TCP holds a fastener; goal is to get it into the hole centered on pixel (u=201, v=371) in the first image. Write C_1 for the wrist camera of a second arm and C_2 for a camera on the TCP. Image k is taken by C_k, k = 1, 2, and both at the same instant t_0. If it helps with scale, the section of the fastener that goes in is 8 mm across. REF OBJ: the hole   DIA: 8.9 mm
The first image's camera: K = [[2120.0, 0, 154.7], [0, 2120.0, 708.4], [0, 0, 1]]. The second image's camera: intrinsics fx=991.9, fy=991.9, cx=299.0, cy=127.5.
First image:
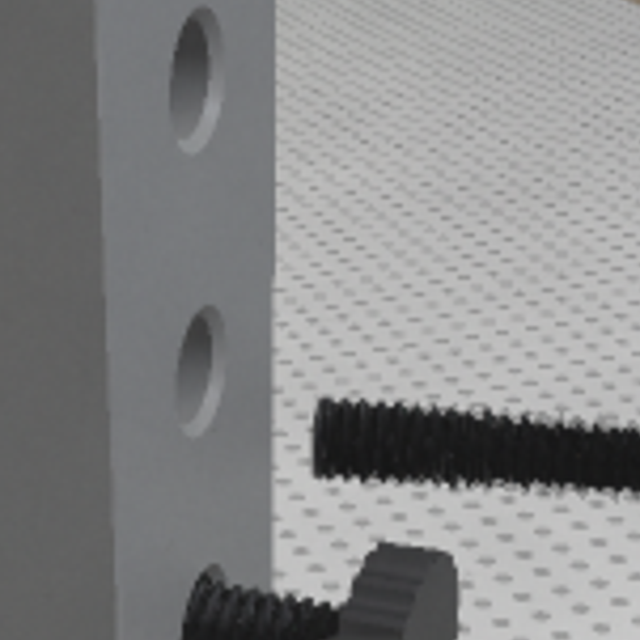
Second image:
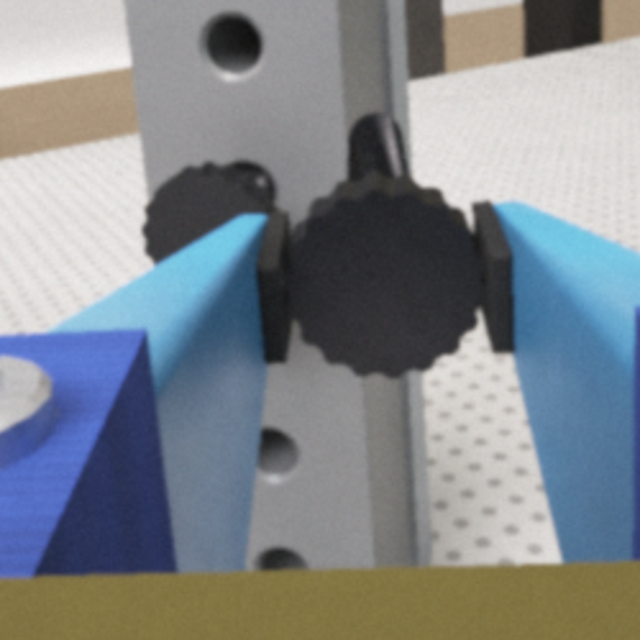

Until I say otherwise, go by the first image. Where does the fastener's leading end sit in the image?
(317, 437)

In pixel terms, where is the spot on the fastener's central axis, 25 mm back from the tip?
(596, 458)

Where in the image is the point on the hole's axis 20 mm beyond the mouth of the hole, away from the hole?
(441, 404)

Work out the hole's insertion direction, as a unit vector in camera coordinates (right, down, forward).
[-0.92, -0.19, 0.36]

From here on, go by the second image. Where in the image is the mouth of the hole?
(232, 46)

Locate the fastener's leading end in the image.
(375, 138)

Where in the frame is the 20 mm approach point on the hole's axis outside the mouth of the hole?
(187, 74)

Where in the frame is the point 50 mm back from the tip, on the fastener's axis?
(383, 272)

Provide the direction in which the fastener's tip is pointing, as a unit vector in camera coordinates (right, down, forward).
[0.06, -0.25, 0.97]

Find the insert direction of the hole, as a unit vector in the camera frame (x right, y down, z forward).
[0.23, -0.26, 0.94]

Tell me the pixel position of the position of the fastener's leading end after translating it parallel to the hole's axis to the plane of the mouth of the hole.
(378, 133)

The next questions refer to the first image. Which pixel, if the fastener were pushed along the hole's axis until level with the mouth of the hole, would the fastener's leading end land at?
(292, 433)

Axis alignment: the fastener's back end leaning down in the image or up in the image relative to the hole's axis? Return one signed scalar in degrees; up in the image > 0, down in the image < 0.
4.0

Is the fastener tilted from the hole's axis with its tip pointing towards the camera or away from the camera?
Towards

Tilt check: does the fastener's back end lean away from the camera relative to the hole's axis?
Yes

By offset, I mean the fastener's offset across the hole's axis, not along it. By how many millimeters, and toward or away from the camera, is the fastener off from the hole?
25 mm away from the camera.

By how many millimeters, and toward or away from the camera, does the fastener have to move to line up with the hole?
25 mm toward the camera.
